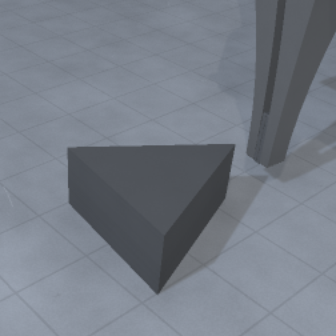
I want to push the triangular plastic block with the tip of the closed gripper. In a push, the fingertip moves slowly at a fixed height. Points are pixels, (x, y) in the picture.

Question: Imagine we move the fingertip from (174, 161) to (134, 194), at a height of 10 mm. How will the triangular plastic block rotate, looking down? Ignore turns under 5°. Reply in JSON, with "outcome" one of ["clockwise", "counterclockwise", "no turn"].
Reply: {"outcome": "counterclockwise"}
